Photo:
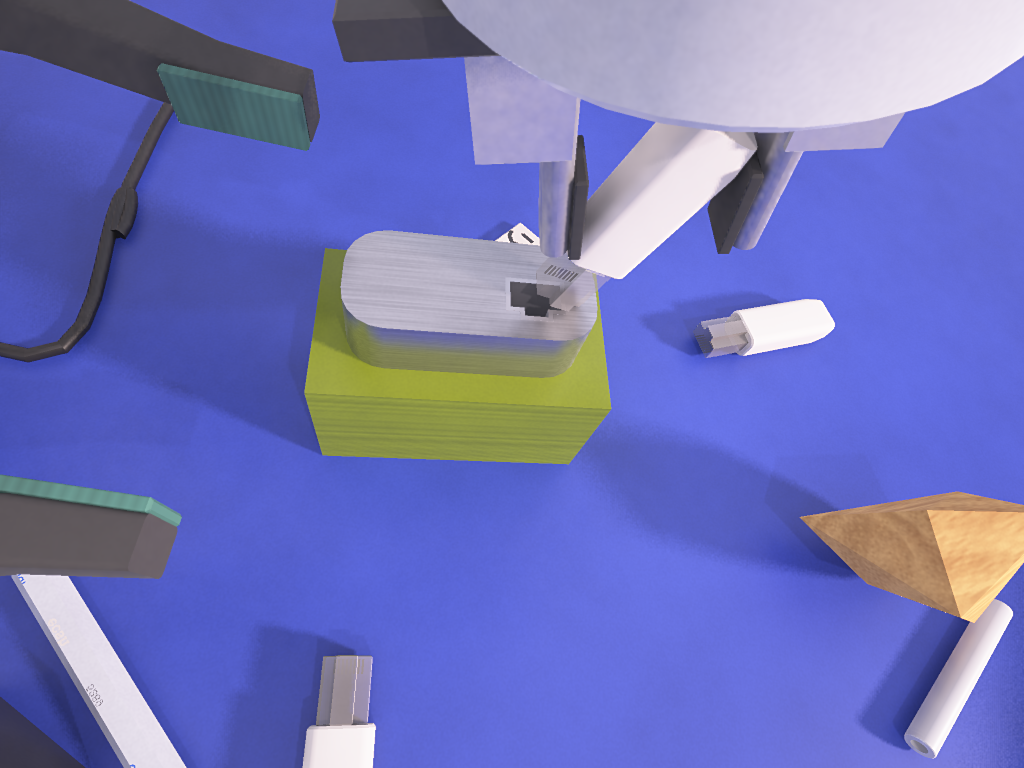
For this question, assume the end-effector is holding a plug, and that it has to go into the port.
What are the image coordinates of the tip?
(557, 289)
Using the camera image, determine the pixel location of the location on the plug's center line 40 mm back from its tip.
(672, 173)
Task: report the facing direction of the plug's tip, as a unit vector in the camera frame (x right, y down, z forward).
[-0.47, 0.40, 0.79]
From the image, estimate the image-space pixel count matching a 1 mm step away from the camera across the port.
3.4
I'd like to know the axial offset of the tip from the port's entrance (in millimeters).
1.9 mm
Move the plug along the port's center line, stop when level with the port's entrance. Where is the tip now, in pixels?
(555, 294)
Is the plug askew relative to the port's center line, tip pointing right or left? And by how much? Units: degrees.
left, 16.9°
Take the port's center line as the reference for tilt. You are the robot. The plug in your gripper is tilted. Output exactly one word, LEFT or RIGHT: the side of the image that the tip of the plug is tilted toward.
LEFT
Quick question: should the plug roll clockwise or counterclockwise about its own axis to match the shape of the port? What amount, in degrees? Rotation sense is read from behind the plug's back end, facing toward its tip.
0.0°
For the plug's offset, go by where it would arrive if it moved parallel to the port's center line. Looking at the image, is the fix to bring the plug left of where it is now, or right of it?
The fix is to bring it left.
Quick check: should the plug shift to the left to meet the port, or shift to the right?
It should shift to the left.
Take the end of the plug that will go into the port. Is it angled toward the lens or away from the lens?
Toward the lens
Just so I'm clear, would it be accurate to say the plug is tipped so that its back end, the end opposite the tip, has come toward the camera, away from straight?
No
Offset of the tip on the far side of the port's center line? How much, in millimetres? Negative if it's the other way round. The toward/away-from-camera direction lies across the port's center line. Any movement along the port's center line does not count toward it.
2.5
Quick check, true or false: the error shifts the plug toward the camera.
False
